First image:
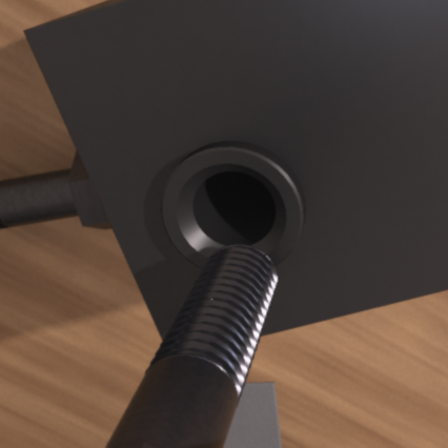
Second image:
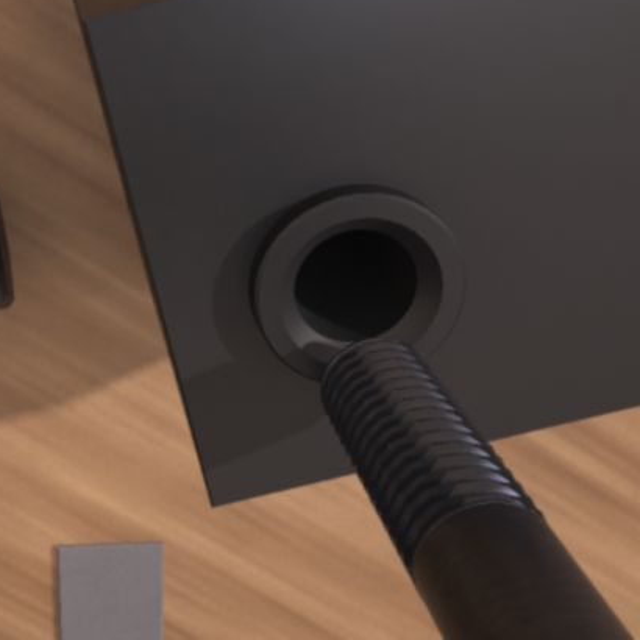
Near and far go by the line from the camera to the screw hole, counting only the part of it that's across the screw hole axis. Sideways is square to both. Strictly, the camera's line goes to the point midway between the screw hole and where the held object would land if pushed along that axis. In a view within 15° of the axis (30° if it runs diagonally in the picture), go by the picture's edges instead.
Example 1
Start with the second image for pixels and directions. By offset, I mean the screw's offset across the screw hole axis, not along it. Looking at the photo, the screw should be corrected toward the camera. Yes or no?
Yes
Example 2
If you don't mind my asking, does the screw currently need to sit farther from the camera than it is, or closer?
closer
